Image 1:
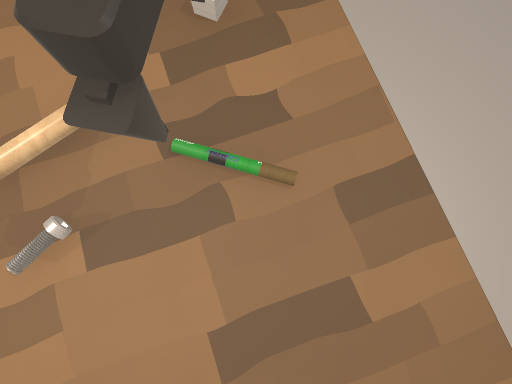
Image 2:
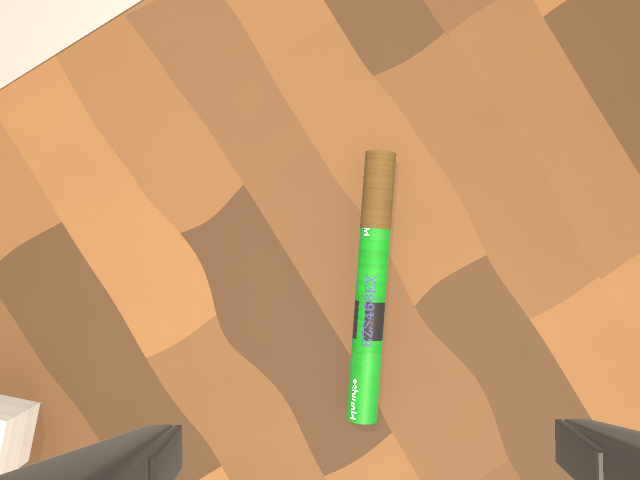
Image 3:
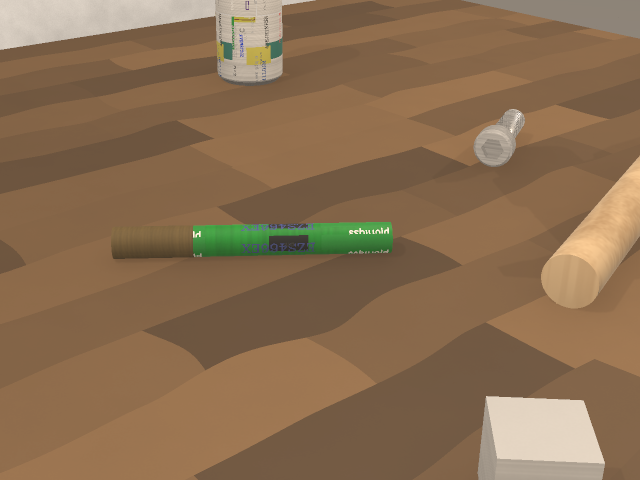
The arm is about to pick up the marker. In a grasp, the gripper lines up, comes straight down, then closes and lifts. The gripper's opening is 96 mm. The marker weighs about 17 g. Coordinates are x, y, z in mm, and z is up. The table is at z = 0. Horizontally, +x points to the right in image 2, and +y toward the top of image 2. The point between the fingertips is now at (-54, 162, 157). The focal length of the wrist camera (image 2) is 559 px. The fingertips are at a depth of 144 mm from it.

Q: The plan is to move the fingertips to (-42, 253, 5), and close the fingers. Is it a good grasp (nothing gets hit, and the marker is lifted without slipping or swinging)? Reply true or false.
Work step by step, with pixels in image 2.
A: Open fingertips: (276, 170) and (457, 166)
Their height above the table: 5 mm
Way in: clear.
The fingers overlap it by 11 mm from their tips.
Width at the pads: 16 mm
Once gripped, the pads press on it head-on.
Weight: about 17 g
Center of mass: (371, 285), 62 mm horizontally from the middle of where it's gripped
The pads can hold that.
Answer: true
